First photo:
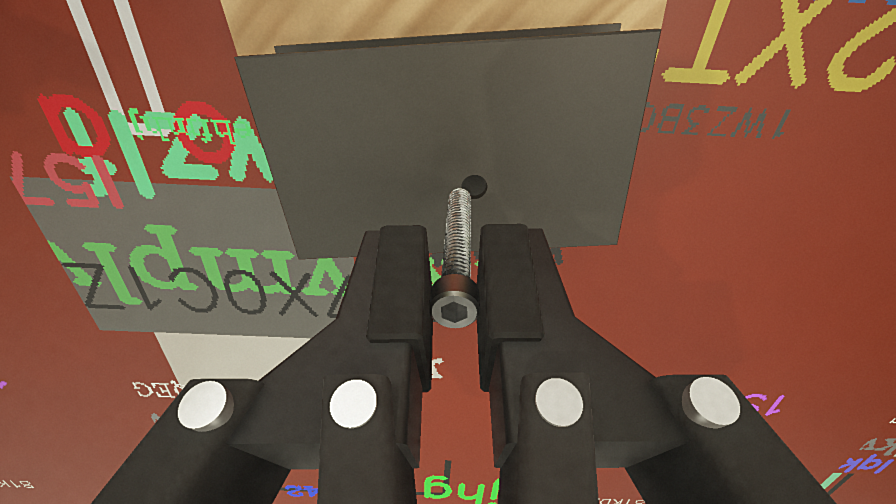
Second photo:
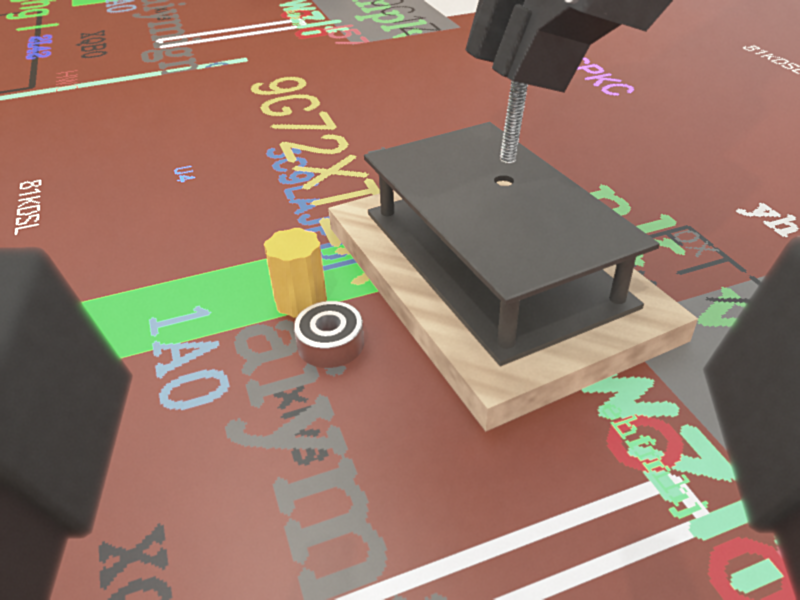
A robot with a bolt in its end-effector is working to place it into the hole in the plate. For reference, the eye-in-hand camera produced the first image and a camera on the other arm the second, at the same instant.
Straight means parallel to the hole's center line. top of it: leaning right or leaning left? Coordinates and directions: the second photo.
right
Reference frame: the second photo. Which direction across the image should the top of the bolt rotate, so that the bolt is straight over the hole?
Left
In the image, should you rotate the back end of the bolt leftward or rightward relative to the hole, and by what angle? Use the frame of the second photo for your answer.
Leftward, 3.9°
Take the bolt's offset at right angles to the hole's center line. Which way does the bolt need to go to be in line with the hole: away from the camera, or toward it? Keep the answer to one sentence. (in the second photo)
It needs to go away from the camera.
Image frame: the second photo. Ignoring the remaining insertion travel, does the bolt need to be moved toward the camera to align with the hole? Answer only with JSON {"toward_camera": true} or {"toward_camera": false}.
{"toward_camera": false}
